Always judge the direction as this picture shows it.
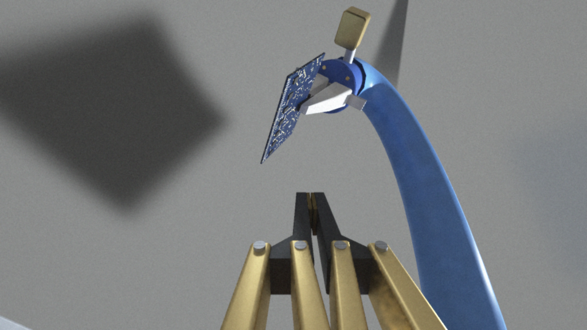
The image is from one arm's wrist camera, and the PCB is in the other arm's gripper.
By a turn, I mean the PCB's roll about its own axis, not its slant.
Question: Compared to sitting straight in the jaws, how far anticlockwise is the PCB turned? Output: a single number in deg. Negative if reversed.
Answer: -4.8
